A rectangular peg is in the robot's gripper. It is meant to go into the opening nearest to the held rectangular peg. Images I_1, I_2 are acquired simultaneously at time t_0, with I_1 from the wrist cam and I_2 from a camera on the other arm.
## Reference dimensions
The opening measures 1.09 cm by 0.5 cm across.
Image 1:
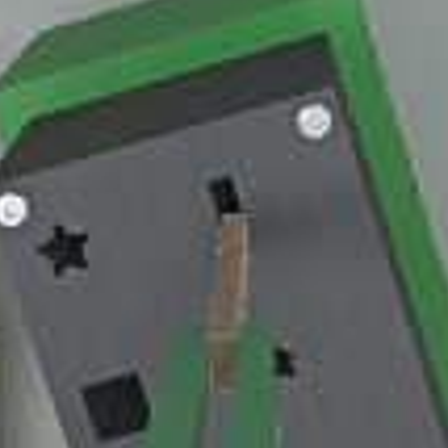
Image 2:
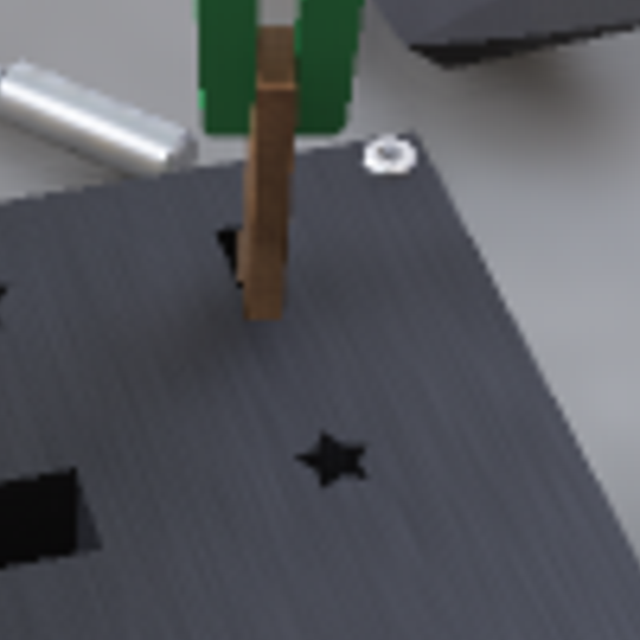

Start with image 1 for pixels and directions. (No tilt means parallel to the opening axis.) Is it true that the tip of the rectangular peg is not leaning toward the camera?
No

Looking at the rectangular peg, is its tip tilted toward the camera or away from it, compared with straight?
toward

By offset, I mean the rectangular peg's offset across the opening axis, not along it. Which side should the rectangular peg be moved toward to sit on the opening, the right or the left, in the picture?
left

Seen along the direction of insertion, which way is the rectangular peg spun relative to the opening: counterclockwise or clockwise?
It's spun clockwise.

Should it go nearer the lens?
Yes
